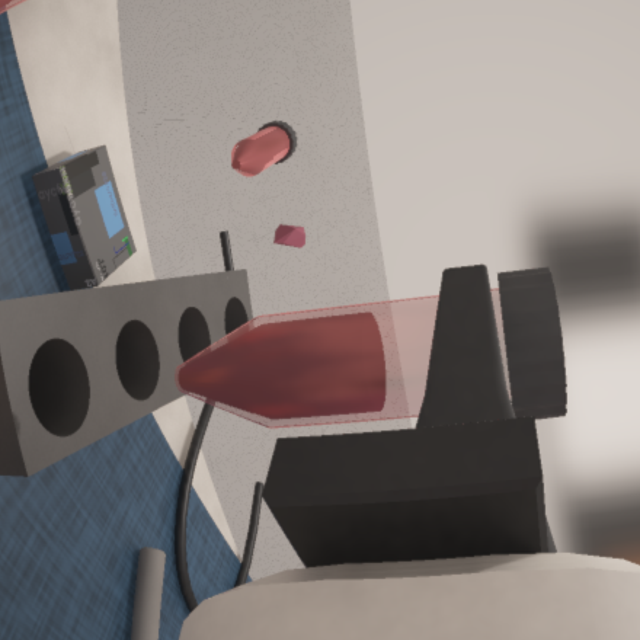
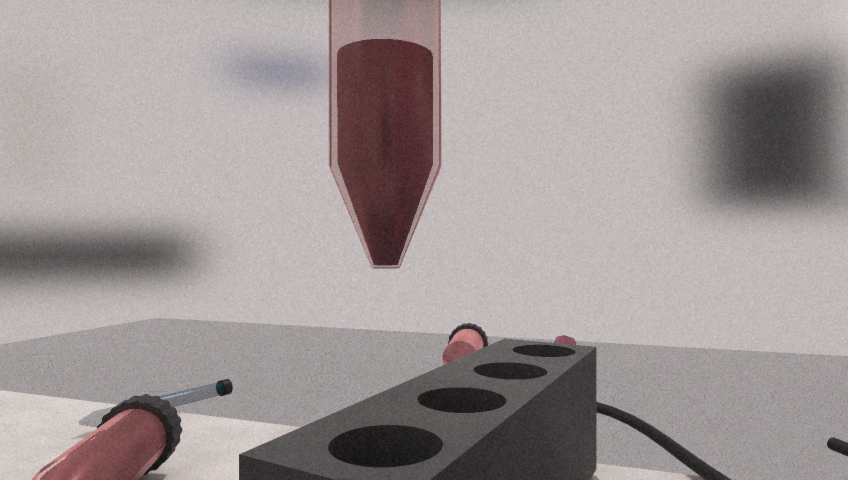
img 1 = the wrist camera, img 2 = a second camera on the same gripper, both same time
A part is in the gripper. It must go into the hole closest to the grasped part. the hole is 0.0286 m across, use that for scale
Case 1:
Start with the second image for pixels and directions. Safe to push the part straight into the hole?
Yes. It's lined up and straight, so guide it straight in.
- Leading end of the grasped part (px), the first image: [181, 379]
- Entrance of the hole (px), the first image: [60, 387]
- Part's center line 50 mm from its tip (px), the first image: [362, 362]
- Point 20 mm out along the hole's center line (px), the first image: [111, 384]
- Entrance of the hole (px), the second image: [385, 444]
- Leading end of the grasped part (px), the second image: [385, 268]
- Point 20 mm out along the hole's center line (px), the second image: [385, 364]
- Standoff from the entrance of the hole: 44 mm
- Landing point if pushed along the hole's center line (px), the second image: [385, 443]
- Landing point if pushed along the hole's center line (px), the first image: [60, 387]

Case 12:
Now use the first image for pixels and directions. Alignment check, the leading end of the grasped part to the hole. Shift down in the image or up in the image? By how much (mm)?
0 mm

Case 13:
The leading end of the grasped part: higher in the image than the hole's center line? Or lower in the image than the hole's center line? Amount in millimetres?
0 mm
